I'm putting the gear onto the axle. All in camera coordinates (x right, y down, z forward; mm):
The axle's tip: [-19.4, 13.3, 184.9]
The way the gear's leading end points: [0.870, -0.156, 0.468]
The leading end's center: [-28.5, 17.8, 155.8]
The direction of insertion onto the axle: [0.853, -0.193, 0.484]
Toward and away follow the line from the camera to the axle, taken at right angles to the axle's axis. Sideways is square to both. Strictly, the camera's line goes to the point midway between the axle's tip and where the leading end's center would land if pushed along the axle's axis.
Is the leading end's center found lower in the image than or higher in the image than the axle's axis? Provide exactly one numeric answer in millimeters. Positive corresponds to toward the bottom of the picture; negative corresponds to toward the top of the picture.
3.6
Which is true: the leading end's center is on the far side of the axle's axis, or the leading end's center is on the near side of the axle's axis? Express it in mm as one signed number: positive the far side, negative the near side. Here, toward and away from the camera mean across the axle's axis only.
-20.5
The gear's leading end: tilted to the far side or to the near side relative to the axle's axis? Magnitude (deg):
Near side, 1°
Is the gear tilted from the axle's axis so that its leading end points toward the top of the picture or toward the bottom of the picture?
Down
